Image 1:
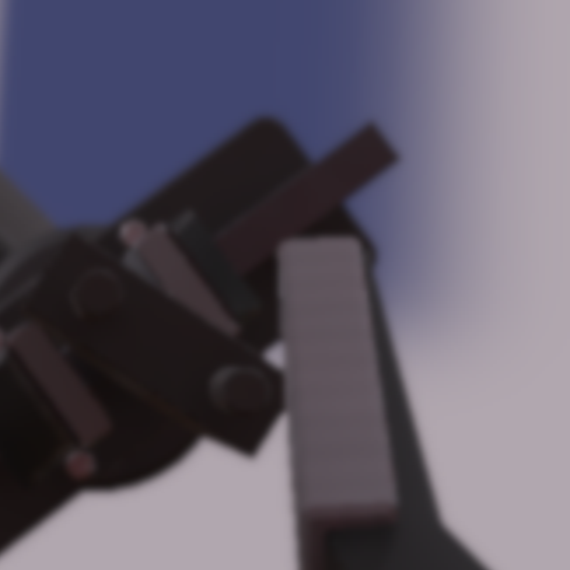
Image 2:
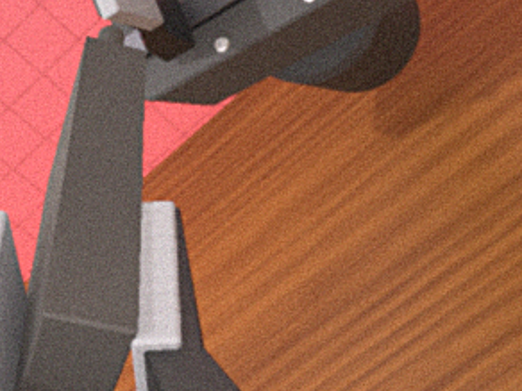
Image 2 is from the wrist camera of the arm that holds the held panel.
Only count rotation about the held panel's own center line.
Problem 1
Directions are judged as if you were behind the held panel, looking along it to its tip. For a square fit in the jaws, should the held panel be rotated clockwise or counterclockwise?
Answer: counterclockwise
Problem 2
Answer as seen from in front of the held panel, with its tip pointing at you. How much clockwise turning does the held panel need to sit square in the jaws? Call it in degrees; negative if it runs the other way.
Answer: 20
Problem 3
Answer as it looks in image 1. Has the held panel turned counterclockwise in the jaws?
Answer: yes
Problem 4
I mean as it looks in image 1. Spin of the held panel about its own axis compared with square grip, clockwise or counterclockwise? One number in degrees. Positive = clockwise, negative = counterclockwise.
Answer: -20
